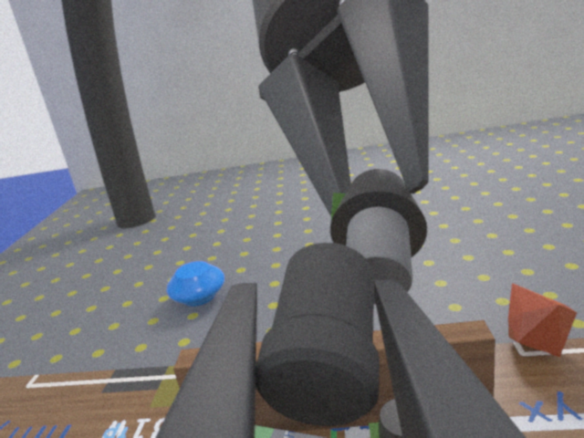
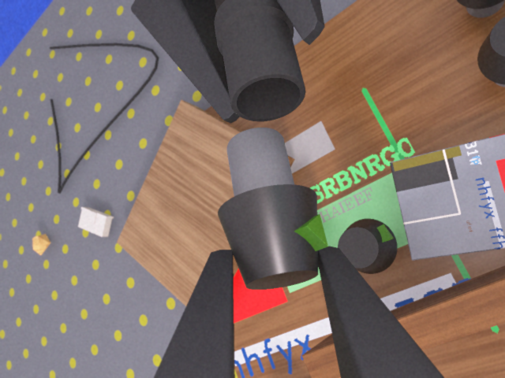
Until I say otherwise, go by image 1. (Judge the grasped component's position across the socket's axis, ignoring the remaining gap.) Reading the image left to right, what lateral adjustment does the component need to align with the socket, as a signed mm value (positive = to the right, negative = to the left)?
-14.4 mm

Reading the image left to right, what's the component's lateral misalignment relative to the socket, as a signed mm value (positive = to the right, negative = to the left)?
+14.4 mm

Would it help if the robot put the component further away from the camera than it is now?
No

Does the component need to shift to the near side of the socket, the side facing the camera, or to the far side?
near

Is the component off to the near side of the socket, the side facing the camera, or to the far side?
far
